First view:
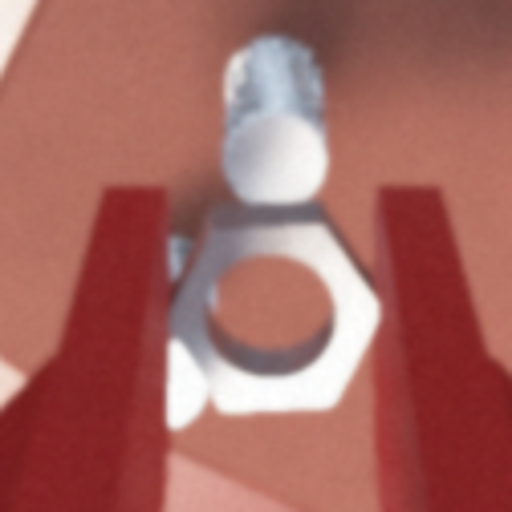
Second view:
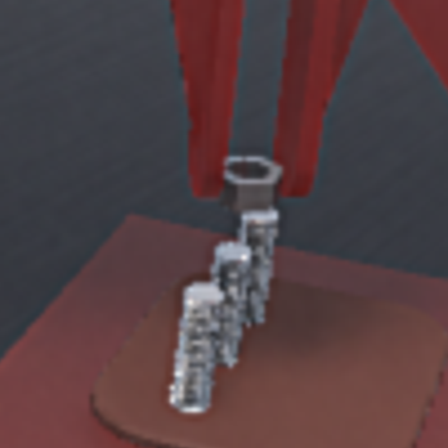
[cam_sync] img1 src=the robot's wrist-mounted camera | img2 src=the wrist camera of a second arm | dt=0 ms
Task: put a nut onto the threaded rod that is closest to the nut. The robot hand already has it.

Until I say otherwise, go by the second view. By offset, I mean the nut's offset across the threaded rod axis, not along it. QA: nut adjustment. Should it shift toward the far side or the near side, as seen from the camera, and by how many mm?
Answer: Far side, 3.9 mm

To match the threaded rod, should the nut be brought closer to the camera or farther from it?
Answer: Farther

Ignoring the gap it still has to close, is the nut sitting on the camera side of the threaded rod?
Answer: Yes

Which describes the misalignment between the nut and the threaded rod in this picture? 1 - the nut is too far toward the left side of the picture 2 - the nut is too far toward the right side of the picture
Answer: 2

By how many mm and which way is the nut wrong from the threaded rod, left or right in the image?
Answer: 0.8 mm right

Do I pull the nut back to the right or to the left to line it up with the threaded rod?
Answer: left
